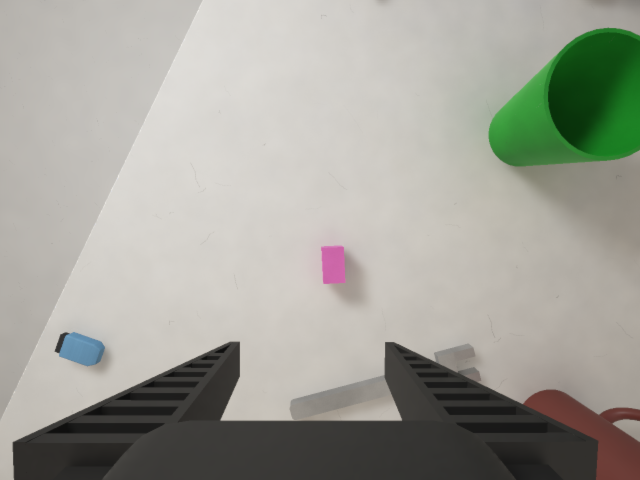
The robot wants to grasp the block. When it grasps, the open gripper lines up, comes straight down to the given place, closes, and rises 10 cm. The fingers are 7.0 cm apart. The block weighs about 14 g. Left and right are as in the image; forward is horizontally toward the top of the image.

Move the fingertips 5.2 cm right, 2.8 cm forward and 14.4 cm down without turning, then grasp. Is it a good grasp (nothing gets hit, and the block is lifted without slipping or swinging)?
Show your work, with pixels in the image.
Open fingertips: (330, 262) and (400, 263)
Their height above the table: 0.6 cm
Way in: a finger hits the block at (326, 255).
Answer: No.

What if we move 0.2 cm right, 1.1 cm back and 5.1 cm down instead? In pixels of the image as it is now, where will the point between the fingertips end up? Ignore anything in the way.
(316, 340)

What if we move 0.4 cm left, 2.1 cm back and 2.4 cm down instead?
(305, 375)

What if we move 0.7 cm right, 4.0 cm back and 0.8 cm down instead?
(326, 428)

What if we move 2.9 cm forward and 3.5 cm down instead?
(312, 285)

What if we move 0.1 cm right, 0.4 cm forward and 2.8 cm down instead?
(315, 330)

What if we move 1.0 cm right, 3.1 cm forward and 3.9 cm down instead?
(329, 280)

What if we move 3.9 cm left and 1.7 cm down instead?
(241, 345)
